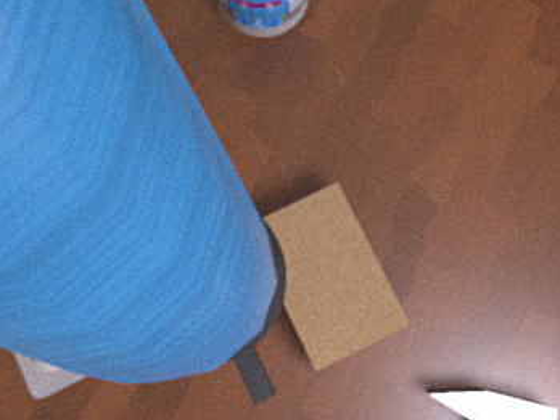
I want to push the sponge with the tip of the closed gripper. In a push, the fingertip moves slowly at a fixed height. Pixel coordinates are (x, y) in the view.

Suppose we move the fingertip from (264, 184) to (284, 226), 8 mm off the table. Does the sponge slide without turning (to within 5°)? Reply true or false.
true
